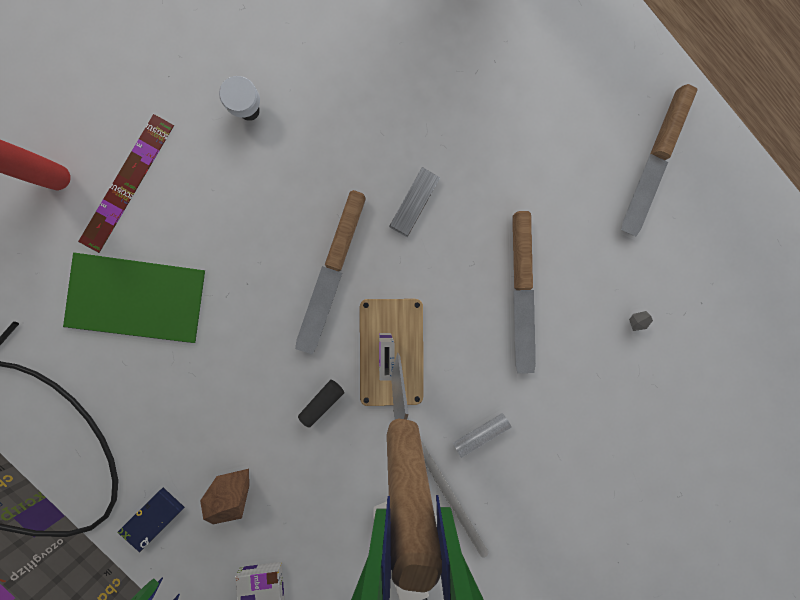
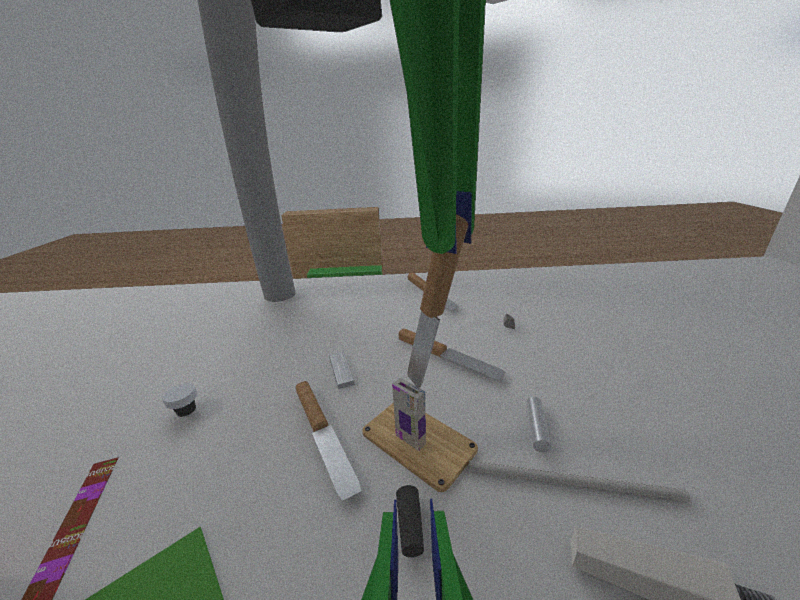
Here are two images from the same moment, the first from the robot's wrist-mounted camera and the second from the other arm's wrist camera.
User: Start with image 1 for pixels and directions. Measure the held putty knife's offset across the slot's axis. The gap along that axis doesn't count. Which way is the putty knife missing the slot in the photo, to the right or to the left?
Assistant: It's missing it to the right.
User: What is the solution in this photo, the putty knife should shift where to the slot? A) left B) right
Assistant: A
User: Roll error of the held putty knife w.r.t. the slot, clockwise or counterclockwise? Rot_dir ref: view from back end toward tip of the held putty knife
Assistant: Clockwise
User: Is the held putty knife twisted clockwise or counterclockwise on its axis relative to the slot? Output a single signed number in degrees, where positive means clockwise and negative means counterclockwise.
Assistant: 13
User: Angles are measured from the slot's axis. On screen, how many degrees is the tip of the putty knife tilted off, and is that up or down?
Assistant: 15°, up
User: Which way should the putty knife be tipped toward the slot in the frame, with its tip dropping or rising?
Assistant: dropping
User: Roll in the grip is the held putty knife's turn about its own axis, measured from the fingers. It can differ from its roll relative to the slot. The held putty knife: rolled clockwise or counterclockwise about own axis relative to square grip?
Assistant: Clockwise
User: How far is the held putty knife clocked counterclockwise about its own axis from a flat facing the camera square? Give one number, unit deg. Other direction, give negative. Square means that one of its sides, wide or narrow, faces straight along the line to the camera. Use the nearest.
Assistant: -20
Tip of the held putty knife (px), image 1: [395, 362]
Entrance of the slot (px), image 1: [387, 361]
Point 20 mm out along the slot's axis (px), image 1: [387, 367]
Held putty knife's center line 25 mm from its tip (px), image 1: [397, 380]
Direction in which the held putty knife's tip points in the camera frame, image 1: [-0.06, -0.27, 0.96]
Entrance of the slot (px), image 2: [408, 387]
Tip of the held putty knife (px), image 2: [413, 382]
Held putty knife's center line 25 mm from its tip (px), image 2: [418, 361]
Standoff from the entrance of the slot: 2.0 mm
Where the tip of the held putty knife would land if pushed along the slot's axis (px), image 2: [413, 384]
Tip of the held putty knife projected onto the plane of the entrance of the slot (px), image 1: [395, 362]
